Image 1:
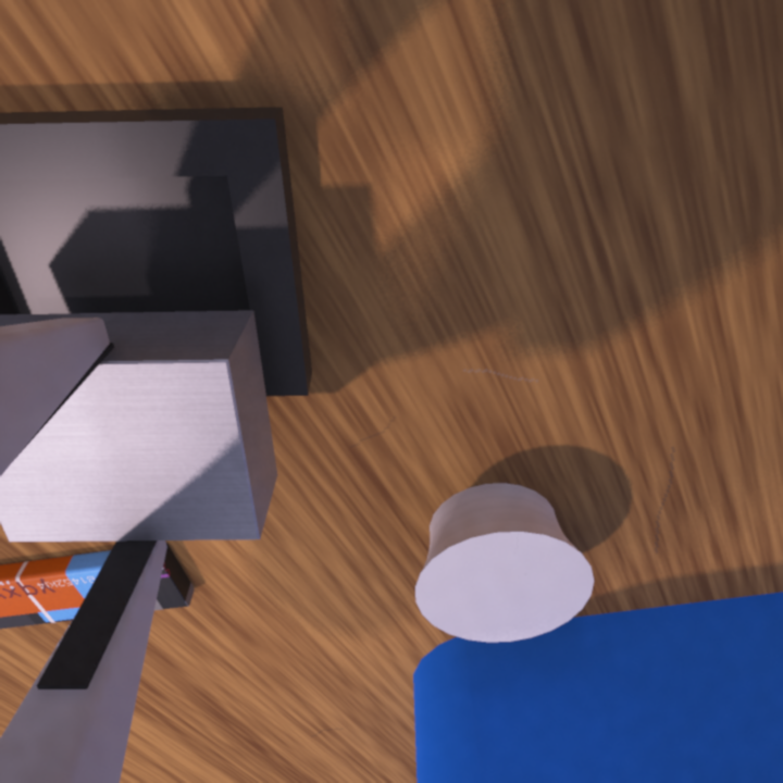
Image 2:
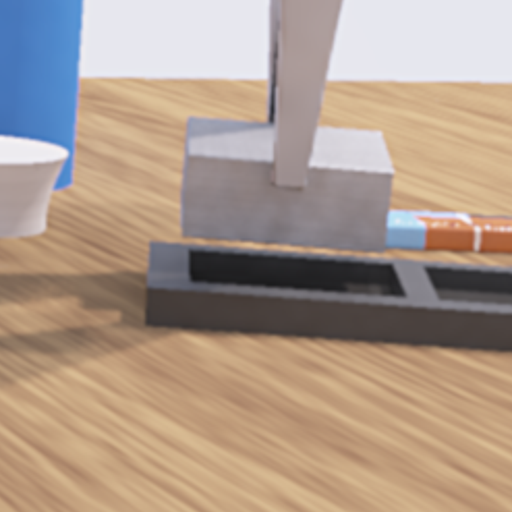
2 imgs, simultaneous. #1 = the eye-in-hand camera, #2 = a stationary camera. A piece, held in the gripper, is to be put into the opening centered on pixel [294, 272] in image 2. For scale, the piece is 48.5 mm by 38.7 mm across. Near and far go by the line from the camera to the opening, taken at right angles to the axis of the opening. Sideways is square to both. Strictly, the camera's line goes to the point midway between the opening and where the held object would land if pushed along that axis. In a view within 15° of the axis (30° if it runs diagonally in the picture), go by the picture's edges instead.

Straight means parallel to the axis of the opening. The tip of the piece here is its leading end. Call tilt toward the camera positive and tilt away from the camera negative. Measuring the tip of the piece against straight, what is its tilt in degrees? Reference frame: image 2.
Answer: -6°

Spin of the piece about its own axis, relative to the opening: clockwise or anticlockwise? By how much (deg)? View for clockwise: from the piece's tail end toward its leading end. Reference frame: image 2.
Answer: 0°

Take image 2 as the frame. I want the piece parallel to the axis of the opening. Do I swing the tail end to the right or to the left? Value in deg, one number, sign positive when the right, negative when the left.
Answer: -1

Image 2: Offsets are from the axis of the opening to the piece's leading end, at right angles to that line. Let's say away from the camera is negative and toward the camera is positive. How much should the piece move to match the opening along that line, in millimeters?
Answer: +22.1 mm

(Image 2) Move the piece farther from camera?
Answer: No

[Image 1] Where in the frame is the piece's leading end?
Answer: (148, 399)

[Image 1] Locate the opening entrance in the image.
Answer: (115, 284)

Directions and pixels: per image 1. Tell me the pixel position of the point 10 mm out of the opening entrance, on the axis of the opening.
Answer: (95, 309)

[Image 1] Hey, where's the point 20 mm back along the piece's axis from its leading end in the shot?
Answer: (108, 458)

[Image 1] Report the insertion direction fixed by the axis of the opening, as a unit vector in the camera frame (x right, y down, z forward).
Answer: [0.00, -0.59, 0.81]

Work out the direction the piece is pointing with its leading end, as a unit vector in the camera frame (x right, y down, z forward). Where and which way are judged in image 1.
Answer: [0.01, -0.51, 0.86]

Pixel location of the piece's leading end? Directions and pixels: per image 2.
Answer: (279, 223)

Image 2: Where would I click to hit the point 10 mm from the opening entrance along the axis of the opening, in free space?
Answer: (297, 231)

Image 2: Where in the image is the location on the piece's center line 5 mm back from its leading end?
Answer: (281, 203)

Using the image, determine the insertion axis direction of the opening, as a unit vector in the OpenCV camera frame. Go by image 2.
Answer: [-0.07, 0.98, 0.16]

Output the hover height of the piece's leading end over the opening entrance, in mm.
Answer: 7.5 mm

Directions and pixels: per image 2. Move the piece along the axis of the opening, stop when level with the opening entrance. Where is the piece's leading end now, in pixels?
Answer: (277, 253)

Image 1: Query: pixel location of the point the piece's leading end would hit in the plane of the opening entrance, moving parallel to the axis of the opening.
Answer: (159, 378)

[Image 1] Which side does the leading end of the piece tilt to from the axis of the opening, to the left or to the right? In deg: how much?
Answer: Right, 4°
